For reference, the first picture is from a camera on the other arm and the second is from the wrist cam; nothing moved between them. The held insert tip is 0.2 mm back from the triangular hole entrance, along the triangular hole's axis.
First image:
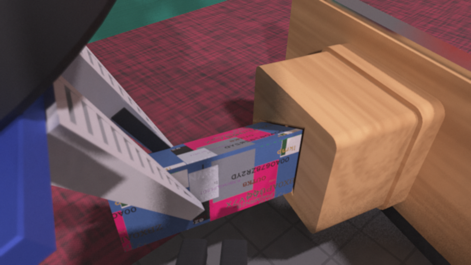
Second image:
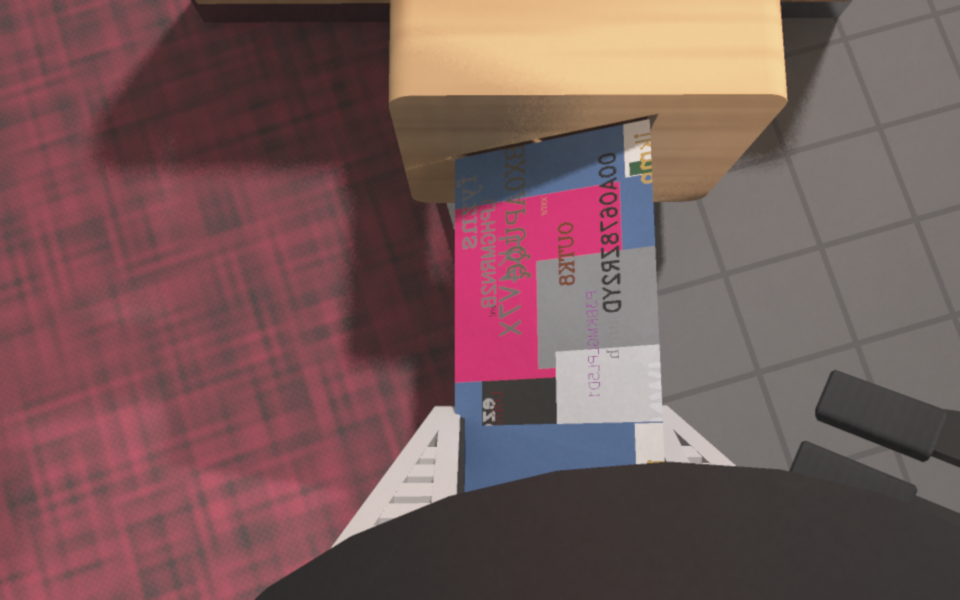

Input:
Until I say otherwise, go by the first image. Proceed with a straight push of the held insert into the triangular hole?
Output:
Yes. It's lined up and straight, so slide it straight in.
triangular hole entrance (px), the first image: [284, 148]
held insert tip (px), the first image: [284, 148]
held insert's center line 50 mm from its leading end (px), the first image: [173, 182]
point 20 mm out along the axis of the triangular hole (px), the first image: [243, 160]
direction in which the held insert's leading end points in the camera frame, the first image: [0.91, -0.26, 0.33]
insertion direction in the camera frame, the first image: [0.91, -0.25, 0.33]
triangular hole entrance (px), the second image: [571, 157]
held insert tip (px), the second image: [571, 158]
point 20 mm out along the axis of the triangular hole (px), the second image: [574, 269]
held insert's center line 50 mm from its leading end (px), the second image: [578, 447]
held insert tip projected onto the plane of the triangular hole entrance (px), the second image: [571, 157]
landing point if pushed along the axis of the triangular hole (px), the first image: [284, 147]
